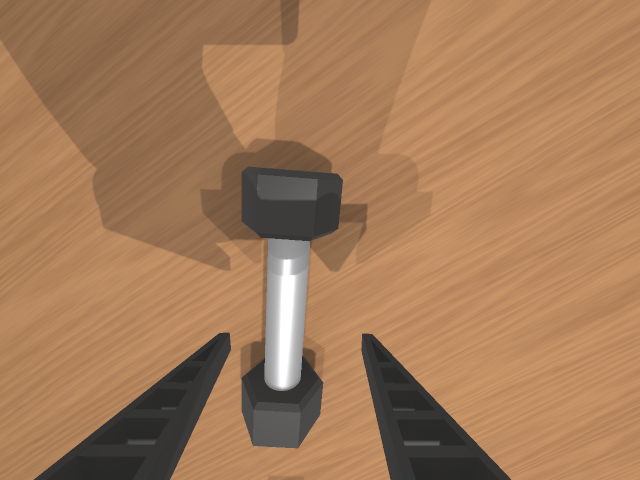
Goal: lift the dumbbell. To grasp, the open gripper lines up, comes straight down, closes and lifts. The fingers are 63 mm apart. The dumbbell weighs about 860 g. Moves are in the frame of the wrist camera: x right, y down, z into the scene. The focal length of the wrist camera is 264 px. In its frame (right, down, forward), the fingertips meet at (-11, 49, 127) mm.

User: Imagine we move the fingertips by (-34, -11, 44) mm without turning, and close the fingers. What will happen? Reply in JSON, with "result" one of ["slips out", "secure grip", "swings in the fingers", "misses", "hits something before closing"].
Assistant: {"result": "hits something before closing"}

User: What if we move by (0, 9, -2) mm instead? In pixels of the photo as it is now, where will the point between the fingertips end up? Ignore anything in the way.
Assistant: (295, 361)

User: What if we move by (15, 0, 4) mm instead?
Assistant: (326, 338)

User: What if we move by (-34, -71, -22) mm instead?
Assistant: (204, 184)

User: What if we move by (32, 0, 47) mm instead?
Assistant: (351, 314)
